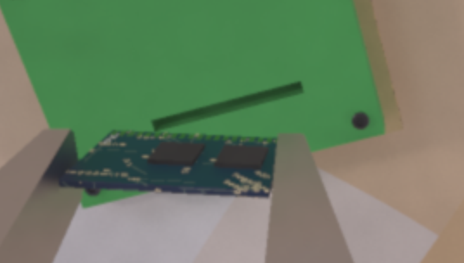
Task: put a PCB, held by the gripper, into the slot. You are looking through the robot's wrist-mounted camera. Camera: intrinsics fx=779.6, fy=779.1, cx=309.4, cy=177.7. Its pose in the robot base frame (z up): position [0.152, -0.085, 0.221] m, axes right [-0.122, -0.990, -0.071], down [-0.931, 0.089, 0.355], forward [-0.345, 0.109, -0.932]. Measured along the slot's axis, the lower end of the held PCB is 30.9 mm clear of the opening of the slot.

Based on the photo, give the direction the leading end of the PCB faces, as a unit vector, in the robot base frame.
[-0.01, -0.01, -1.00]
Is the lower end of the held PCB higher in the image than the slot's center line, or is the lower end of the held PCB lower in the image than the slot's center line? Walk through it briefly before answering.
Leading end at [199, 137], slot at [226, 106]
Gap along the axis ≈ 30.9 mm
Pushed straight in, it lands at [223, 102]
Its miss has a component of 4.7 px toward the top of the picture
Scale that way ≈ 3.6 px/mm
Offset = 4.7 / 3.6 = 1.3 mm
So: higher
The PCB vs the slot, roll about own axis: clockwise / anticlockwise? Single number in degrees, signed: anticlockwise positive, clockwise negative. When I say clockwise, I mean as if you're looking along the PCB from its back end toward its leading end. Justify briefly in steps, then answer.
Across its leading end, its midline runs from [113, 133] to [287, 141]
Matched to the slot, that would run from [119, 157] to [283, 115]
So it's rolled about 17° clockwise
So: -17
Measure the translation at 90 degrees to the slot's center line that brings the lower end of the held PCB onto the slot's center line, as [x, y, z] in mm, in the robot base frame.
[-1.4, -0.7, 0.0]
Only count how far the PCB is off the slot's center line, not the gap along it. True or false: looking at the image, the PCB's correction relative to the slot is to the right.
True
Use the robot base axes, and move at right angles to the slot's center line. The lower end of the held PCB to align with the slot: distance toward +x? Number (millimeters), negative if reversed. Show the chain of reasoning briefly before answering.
Move to the right ≈ 0.9 mm, along [-0.12, -0.99, 0.00]
Move toward the bottom of the picture ≈ 1.3 mm, along [-0.99, 0.12, 0.00]
x: 0.9 × -0.12 + 1.3 × -0.99 = -1.4 mm
So: -1.4
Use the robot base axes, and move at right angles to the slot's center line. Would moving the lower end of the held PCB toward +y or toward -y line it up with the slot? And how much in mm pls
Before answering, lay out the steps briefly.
Move to the right ≈ 0.9 mm, along [-0.12, -0.99, 0.00]
Move toward the bottom of the picture ≈ 1.3 mm, along [-0.99, 0.12, 0.00]
y: 0.9 × -0.99 + 1.3 × 0.12 = -0.7 mm
So: 0.7 mm -y
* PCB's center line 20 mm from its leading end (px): [179, 165]
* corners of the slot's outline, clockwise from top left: [150, 120], [300, 80], [304, 92], [154, 131]
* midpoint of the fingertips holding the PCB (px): [178, 162]
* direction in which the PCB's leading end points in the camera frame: [0.08, -0.35, 0.93]
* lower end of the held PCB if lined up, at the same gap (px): [203, 142]
